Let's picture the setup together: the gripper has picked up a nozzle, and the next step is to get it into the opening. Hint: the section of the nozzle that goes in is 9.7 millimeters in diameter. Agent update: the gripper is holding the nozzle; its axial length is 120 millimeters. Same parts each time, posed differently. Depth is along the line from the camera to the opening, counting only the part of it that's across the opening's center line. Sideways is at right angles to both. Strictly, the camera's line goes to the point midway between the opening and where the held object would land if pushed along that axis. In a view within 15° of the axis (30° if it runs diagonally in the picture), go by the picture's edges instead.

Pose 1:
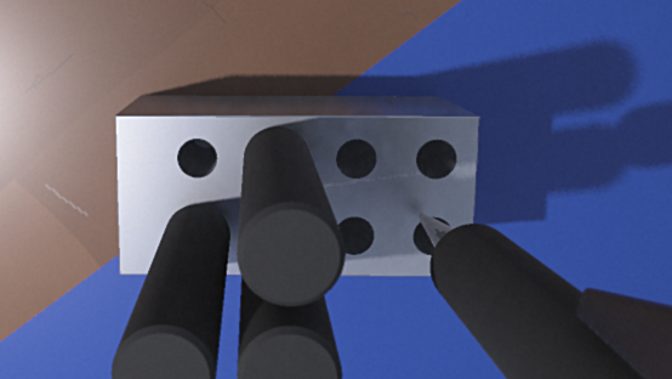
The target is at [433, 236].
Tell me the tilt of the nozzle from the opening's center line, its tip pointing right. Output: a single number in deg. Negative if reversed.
-1
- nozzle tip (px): [422, 216]

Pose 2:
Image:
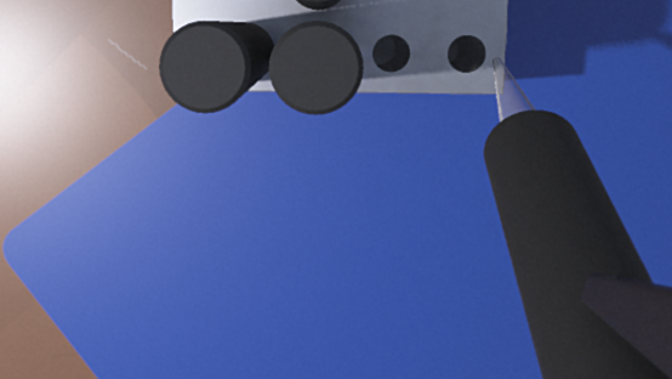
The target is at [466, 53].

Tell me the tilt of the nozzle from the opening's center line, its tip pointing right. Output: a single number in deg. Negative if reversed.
3
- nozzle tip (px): [496, 60]

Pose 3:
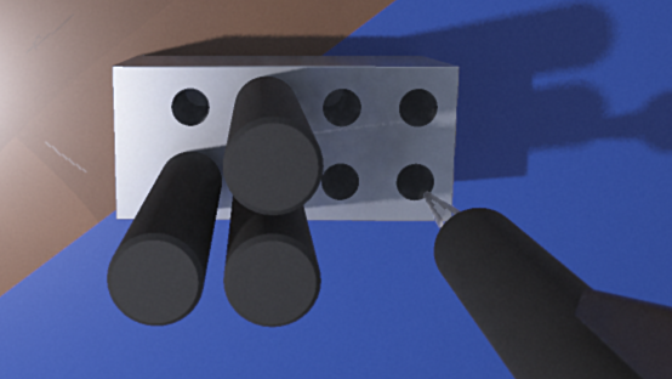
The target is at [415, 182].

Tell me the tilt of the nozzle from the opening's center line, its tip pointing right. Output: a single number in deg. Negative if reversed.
0
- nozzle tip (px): [427, 195]

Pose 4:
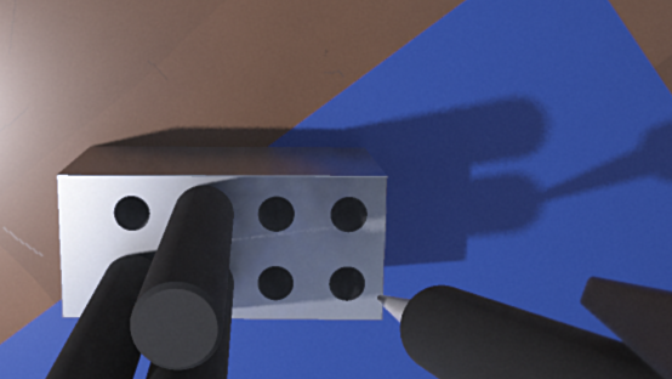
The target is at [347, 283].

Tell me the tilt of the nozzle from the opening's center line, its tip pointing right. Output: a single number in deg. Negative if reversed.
-11
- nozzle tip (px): [380, 298]

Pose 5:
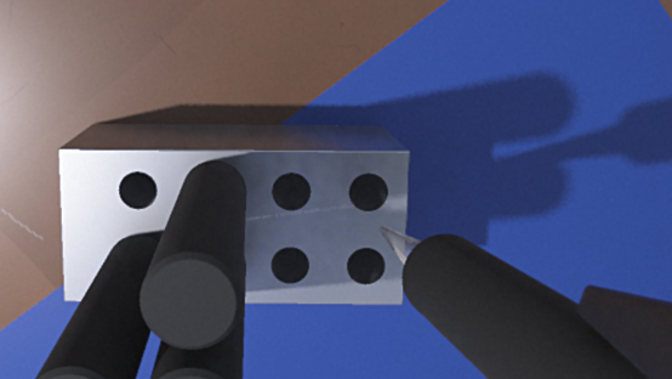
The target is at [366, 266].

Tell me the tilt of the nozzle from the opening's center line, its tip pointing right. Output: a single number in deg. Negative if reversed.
-8
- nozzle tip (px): [382, 229]

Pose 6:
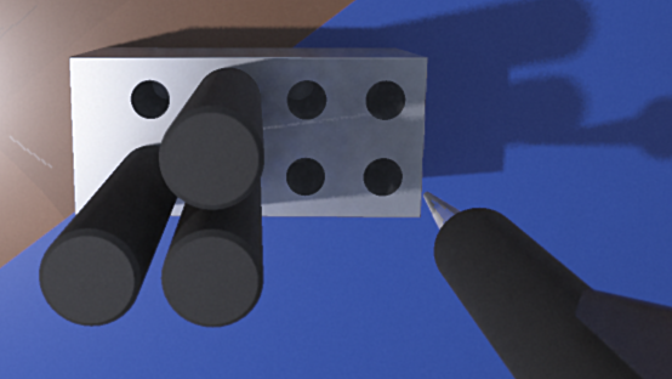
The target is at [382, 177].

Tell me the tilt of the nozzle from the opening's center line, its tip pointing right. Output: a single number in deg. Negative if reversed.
0
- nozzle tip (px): [427, 195]

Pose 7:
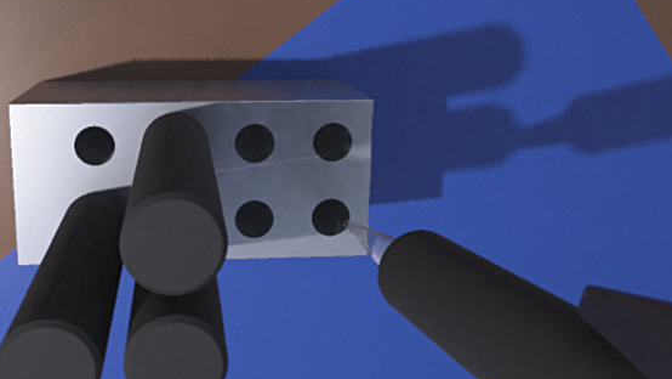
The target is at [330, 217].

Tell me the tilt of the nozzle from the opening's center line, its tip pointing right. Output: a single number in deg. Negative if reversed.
-6
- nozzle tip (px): [346, 223]

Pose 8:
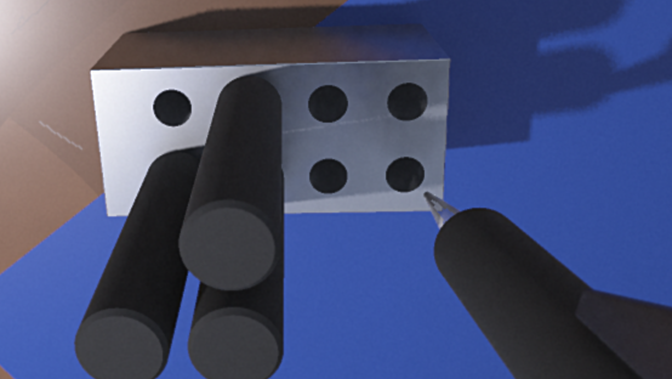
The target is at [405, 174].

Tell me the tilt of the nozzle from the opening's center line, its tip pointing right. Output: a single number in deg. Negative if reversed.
-6
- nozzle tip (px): [427, 195]
